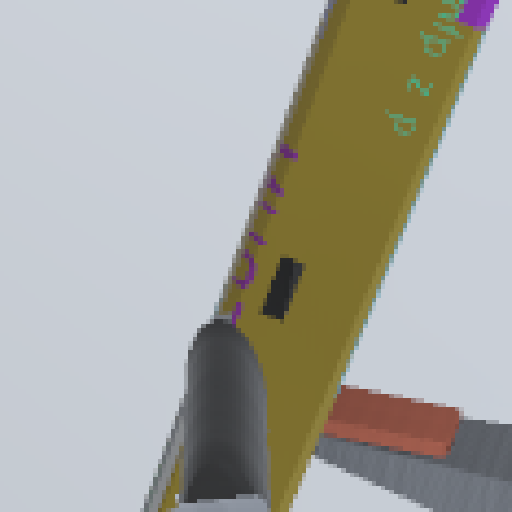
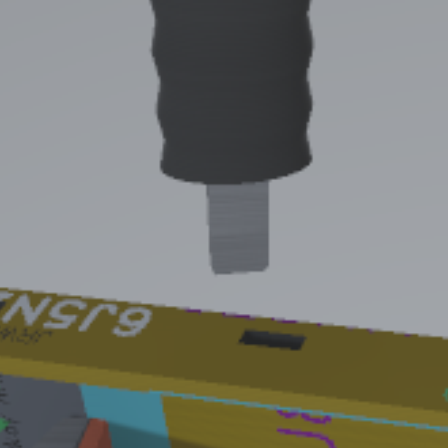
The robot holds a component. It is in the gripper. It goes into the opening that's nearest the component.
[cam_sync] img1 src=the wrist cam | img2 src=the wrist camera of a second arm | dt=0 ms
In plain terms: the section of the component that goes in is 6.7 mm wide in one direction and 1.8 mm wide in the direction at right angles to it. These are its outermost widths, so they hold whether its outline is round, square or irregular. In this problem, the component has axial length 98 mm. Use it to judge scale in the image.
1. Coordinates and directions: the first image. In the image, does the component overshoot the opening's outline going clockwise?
No.

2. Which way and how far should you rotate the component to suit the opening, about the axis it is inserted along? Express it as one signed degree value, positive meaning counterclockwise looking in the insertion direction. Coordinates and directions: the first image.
-26°

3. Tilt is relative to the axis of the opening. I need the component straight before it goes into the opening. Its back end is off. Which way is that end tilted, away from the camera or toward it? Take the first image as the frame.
Toward the camera.

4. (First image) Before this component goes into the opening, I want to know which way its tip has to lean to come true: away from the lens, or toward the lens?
Toward the lens

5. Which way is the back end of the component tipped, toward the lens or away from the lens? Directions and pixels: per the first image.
Toward the lens

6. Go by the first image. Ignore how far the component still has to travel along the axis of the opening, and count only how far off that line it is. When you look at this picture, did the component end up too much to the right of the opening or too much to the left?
left

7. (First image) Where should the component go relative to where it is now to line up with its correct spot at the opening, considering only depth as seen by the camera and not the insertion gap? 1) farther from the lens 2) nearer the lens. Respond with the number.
2

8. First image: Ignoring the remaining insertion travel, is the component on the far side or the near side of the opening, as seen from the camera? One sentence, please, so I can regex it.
It is on the far side.

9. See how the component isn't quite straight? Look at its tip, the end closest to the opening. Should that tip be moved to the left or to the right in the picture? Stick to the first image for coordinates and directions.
Right

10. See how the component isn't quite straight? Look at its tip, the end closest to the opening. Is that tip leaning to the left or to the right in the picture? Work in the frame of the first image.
Left
